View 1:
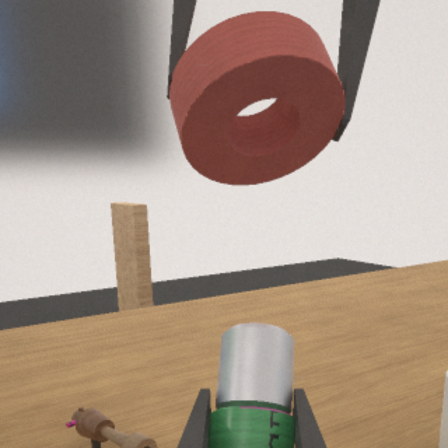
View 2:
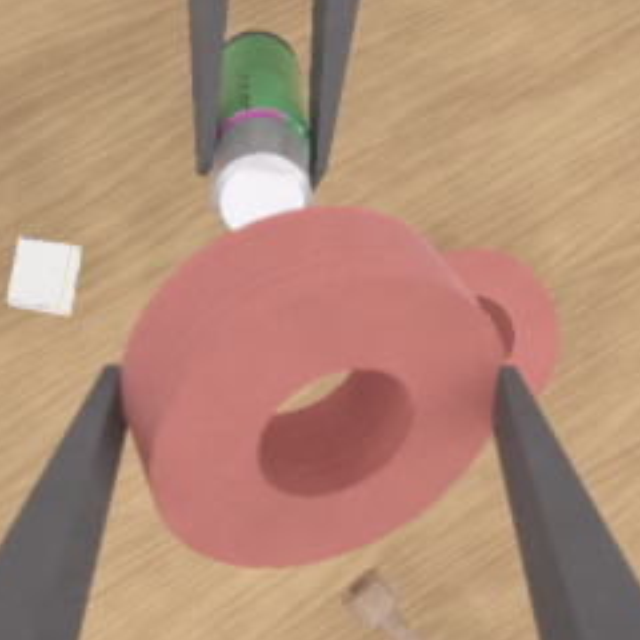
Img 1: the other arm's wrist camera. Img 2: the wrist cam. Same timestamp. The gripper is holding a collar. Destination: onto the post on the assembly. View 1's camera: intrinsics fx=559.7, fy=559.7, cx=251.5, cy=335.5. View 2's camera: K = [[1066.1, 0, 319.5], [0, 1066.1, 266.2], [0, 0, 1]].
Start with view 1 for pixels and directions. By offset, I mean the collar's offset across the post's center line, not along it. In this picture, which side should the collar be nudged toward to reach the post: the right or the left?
It should be nudged toward the right.
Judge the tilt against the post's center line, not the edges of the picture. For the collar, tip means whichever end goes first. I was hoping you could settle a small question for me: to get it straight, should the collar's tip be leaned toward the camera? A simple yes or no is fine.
No
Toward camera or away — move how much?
8.4 mm away from the camera.
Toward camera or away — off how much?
8.4 mm toward the camera.
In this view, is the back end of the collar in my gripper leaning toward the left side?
Yes
